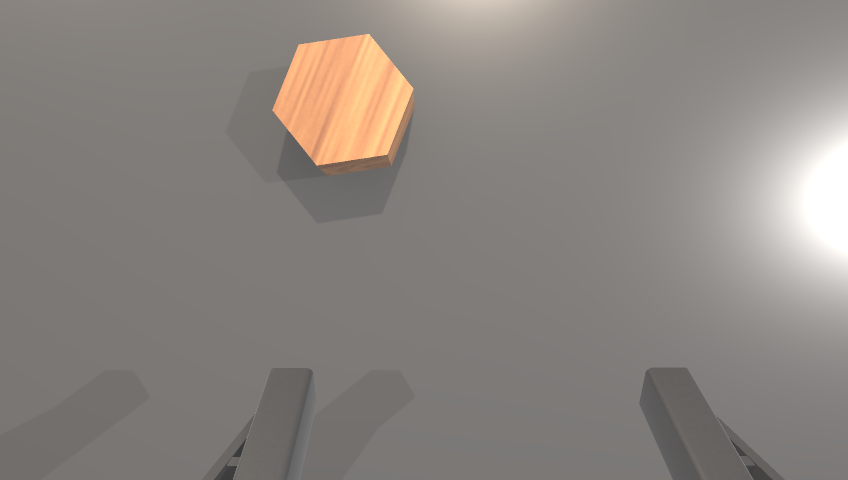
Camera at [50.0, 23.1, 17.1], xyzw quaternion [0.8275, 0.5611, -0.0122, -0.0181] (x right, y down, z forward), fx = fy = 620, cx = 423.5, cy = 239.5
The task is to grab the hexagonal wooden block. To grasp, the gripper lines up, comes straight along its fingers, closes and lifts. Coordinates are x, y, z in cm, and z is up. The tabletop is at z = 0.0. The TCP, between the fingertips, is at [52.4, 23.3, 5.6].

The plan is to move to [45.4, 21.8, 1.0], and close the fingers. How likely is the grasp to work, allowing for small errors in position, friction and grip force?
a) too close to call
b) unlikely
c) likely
a

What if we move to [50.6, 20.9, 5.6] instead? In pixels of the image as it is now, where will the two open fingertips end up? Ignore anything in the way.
[159, 340] and [484, 339]

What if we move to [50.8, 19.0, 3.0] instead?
[133, 369] and [398, 369]

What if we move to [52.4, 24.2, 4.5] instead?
[370, 358] and [667, 358]
